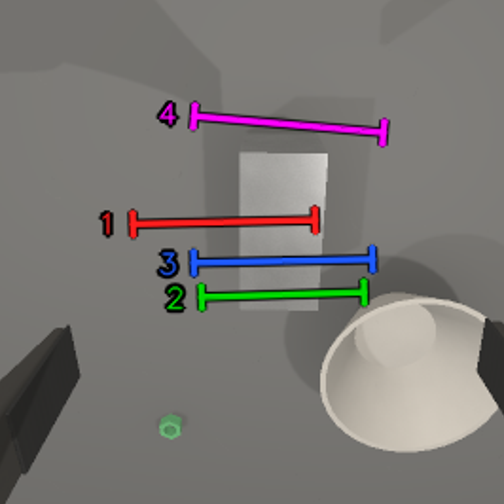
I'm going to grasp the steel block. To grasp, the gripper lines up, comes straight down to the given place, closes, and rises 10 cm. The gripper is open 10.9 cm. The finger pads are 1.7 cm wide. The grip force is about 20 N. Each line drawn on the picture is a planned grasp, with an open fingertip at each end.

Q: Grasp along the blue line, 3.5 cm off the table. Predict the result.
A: It swings in the fingers, since they grip too far from its center of mass.
